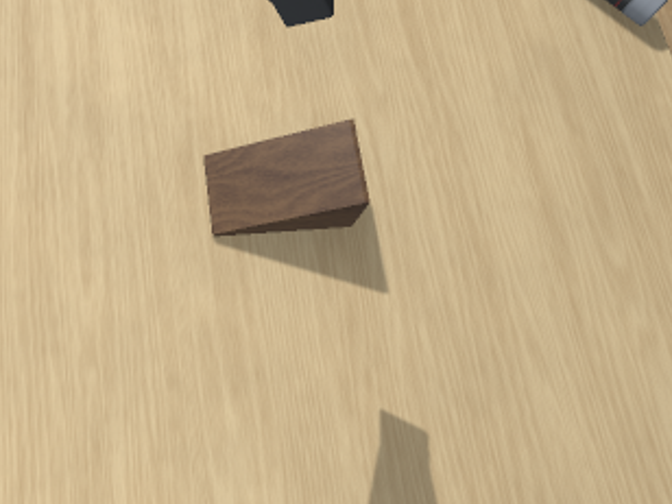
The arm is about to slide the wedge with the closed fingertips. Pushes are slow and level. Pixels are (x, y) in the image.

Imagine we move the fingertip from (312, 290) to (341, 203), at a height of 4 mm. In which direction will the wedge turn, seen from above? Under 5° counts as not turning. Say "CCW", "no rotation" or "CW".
CCW
